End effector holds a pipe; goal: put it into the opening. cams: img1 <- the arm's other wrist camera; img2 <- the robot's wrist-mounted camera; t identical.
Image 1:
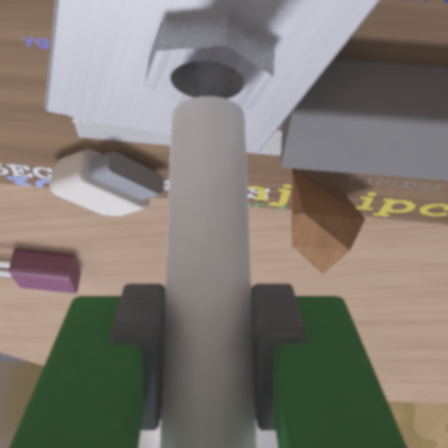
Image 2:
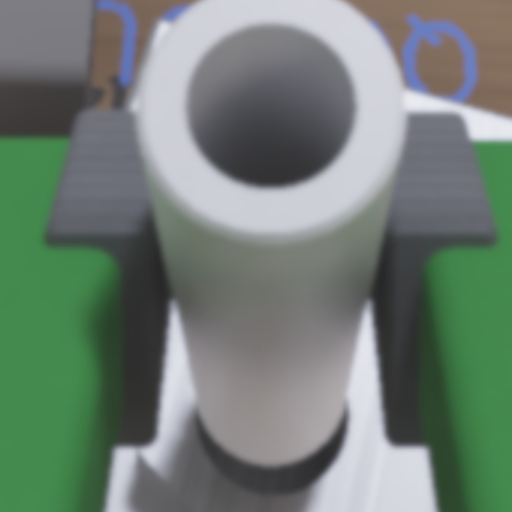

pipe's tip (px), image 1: (208, 117)
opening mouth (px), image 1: (207, 81)
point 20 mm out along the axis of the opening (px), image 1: (196, 183)
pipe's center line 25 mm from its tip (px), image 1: (208, 251)
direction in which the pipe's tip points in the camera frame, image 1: [0.00, -0.83, 0.55]
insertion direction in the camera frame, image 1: [0.09, -0.87, 0.48]
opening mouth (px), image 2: (273, 411)
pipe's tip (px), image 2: (271, 380)
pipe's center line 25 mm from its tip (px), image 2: (271, 309)
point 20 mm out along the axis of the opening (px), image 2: (296, 340)
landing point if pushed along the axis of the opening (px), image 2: (263, 403)
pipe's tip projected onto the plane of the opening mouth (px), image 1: (211, 83)
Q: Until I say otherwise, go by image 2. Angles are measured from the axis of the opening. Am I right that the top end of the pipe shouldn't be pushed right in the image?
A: No
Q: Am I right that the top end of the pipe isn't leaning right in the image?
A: Yes
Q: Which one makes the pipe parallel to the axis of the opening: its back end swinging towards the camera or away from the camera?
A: away
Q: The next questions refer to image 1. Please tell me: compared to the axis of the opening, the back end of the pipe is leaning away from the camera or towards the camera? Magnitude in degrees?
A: 5° towards
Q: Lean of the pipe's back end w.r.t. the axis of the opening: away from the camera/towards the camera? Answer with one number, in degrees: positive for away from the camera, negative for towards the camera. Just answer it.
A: -5
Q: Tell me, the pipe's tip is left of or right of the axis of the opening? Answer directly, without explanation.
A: right
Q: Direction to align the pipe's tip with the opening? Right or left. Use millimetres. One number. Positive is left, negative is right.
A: 0.8
